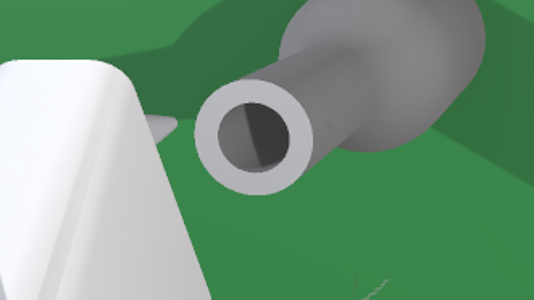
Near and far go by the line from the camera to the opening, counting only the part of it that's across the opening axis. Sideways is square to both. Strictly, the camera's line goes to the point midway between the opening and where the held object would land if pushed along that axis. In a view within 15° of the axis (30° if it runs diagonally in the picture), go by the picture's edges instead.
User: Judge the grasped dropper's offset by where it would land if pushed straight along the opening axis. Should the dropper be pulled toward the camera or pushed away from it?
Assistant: pulled
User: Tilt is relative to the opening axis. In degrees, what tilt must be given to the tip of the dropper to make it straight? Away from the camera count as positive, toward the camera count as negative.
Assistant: -11°
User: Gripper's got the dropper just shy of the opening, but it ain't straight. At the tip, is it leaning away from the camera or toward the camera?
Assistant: Away
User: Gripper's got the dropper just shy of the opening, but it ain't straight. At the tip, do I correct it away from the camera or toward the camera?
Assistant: Toward
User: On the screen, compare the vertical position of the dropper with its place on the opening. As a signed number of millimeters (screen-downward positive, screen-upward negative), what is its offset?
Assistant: -5.8 mm
